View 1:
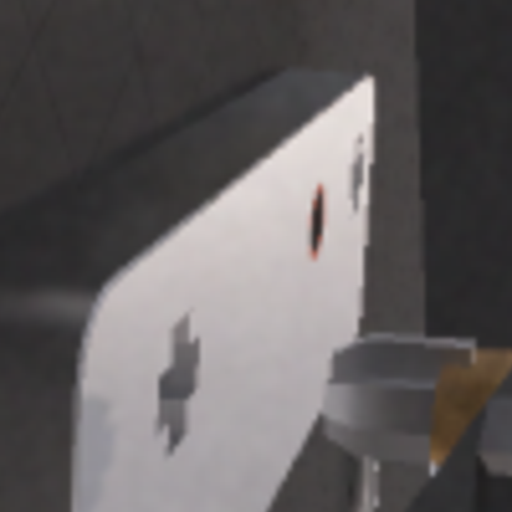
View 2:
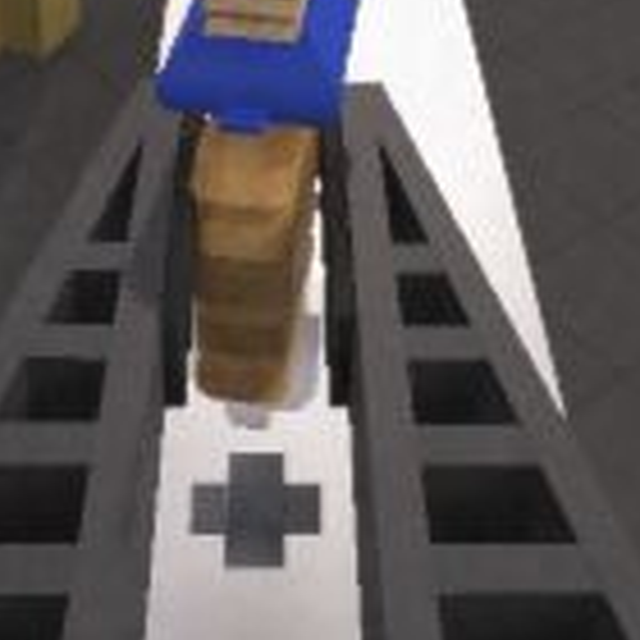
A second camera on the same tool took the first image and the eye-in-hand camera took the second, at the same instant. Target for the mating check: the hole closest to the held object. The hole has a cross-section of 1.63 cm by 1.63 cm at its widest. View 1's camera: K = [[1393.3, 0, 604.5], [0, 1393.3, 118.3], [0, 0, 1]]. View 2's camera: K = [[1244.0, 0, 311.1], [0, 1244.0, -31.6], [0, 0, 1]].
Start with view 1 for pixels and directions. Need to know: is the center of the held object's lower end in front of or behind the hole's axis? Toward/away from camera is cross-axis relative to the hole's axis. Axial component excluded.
behind

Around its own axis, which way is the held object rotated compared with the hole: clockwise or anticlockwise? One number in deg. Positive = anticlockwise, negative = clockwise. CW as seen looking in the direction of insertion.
-9

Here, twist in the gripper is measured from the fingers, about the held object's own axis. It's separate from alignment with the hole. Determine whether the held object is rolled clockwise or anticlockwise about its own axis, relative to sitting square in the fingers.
clockwise
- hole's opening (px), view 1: (179, 383)
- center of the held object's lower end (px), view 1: (331, 391)
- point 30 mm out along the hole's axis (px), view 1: (428, 404)
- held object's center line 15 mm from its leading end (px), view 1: (454, 401)
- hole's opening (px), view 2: (255, 507)
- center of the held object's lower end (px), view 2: (257, 395)
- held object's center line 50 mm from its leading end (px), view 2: (264, 33)
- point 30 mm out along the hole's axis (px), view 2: (258, 330)
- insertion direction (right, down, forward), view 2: [-0.03, 0.87, 0.50]
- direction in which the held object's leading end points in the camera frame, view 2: [-0.03, 0.87, 0.50]
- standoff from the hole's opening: 18 mm
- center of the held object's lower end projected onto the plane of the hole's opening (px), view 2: (256, 496)
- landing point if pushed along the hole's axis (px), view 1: (183, 378)
